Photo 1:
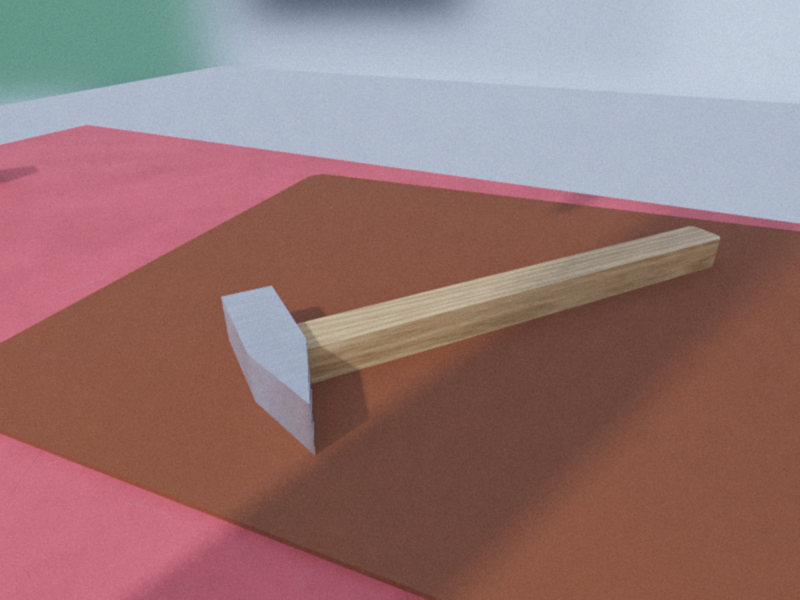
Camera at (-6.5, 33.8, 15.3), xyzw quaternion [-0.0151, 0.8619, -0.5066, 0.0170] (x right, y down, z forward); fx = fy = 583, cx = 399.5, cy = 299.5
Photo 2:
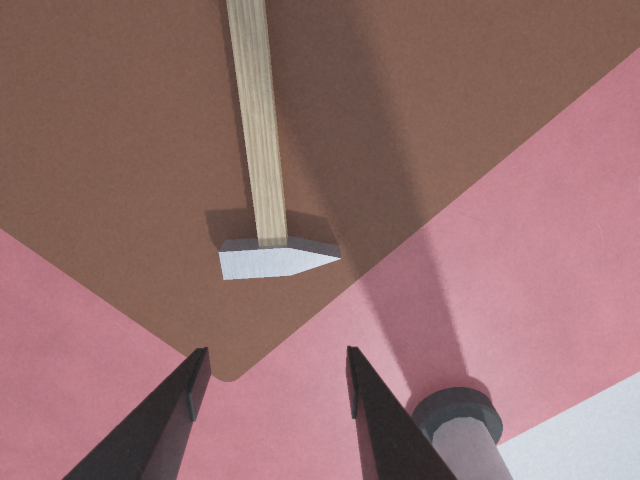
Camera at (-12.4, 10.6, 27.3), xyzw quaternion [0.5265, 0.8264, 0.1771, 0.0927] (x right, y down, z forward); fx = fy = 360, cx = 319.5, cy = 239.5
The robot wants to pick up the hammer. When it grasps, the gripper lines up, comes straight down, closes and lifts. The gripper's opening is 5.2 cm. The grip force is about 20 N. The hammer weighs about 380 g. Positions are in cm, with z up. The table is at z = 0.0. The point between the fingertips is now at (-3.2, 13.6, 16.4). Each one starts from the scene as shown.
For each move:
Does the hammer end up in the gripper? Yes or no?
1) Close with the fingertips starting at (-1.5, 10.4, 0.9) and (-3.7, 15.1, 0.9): Yes
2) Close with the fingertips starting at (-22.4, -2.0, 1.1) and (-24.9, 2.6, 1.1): No
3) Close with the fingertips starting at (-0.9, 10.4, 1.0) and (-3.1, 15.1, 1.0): Yes
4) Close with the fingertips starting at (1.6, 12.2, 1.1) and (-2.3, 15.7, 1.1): No
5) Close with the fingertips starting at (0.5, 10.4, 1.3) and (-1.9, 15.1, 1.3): No
